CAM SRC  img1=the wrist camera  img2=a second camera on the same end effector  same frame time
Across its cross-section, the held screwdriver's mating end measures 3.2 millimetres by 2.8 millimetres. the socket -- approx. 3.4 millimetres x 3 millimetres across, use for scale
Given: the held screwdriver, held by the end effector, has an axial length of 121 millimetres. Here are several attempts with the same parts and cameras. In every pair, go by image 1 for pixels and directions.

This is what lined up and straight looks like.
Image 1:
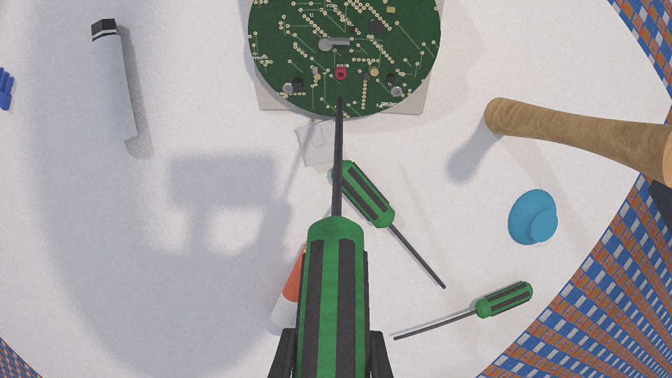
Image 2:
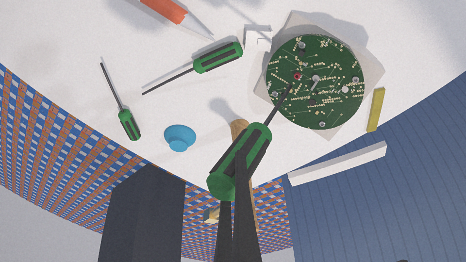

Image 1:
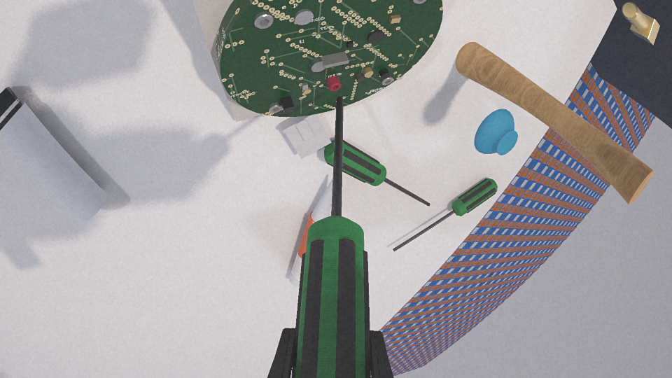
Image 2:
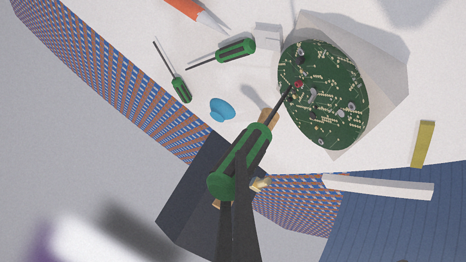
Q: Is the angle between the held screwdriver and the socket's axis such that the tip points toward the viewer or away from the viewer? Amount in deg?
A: 33° away

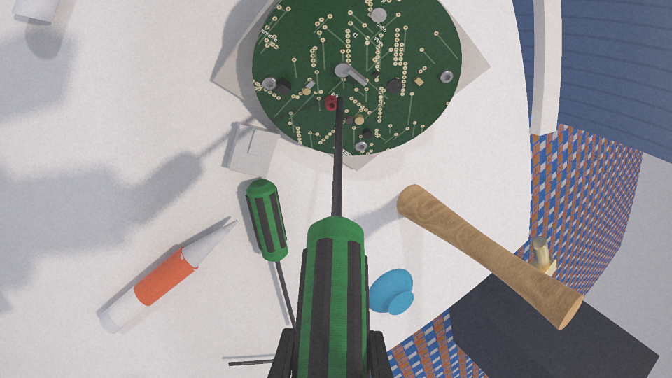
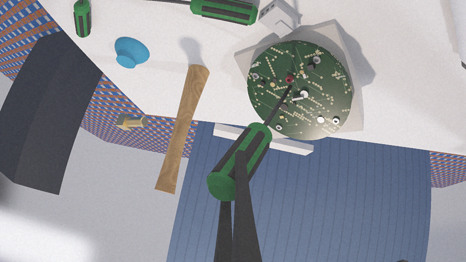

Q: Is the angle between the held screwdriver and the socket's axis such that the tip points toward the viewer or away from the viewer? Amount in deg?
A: 1° away

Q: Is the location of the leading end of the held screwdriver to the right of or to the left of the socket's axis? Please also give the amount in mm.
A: 4.2 mm right

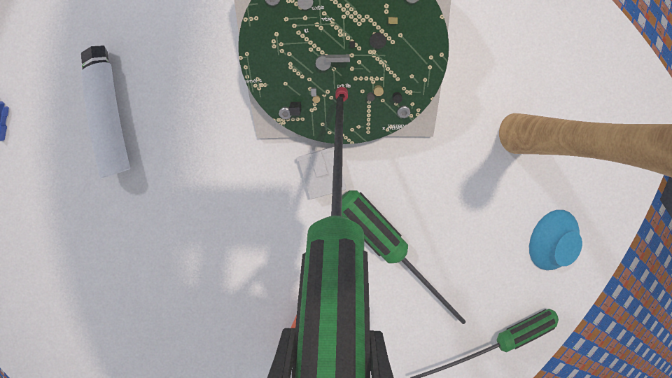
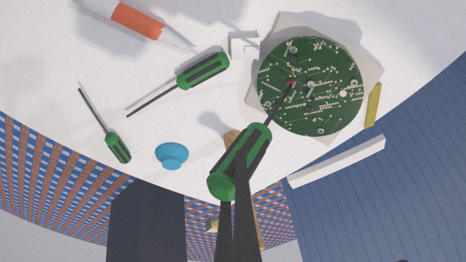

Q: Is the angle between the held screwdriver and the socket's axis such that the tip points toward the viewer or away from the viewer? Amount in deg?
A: 5° toward

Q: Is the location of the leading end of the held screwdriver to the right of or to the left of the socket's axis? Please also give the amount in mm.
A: 0.8 mm left
